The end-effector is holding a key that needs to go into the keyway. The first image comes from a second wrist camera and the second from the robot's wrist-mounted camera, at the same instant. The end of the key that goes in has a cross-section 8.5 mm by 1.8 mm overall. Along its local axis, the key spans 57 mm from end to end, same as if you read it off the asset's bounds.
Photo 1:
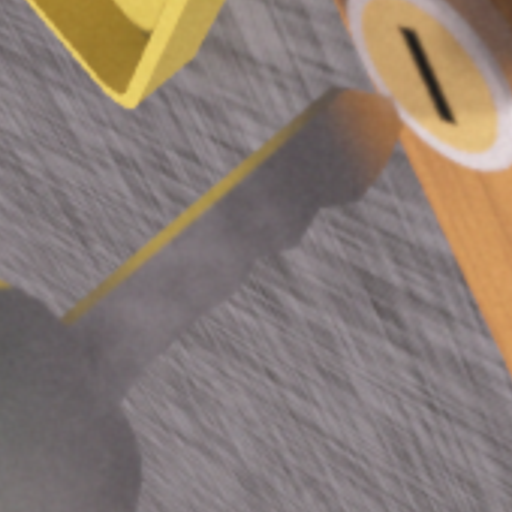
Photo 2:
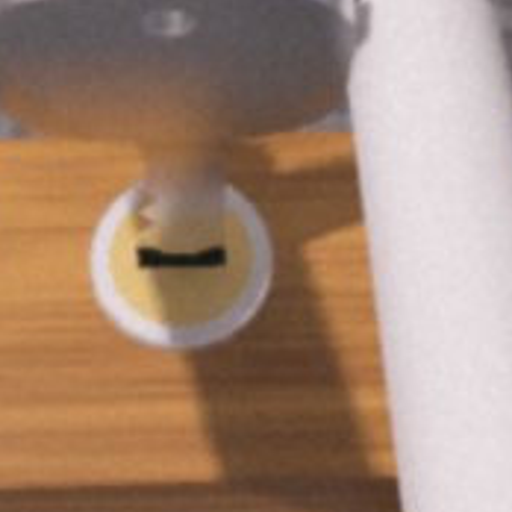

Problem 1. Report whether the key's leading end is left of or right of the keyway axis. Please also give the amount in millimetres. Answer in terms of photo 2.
0 mm

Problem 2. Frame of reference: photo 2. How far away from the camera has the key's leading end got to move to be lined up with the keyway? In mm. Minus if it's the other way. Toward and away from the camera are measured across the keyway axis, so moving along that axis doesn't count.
0

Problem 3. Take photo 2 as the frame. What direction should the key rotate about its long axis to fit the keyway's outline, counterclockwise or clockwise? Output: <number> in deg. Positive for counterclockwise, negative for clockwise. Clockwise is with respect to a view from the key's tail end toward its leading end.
0.0

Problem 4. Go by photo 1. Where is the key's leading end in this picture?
[390, 108]

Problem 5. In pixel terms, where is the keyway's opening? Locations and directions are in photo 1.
[428, 76]

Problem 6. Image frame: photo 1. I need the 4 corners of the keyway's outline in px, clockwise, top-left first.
[397, 24], [416, 28], [459, 126], [440, 120]

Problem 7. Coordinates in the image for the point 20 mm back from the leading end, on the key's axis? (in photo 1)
[194, 277]

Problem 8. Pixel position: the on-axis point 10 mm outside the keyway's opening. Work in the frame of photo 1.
[331, 159]

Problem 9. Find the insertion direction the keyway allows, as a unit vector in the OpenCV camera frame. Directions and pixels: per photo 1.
[0.75, -0.65, 0.10]

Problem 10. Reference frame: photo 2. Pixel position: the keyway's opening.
[181, 257]

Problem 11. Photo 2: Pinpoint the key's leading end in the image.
[180, 244]

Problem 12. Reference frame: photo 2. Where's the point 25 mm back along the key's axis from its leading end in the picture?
[174, 150]

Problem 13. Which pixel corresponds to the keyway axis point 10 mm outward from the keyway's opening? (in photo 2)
[179, 224]

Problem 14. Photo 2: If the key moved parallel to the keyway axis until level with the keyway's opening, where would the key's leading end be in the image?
[181, 257]

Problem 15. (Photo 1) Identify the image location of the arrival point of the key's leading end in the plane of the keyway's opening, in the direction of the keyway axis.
[428, 75]
